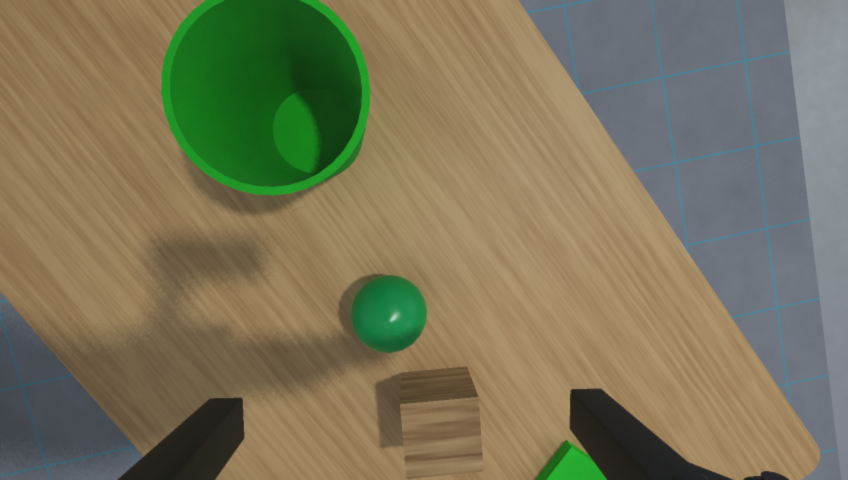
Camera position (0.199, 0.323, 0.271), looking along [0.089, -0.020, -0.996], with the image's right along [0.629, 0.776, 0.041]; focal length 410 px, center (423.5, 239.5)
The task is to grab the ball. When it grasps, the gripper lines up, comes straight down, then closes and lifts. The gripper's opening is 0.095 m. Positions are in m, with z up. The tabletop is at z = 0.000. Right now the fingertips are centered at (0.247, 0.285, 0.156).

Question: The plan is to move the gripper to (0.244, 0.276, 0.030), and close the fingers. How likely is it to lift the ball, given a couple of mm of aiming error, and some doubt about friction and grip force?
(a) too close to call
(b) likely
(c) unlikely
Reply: a

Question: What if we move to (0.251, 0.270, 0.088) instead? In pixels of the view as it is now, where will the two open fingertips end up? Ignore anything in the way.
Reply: (282, 369) and (490, 365)
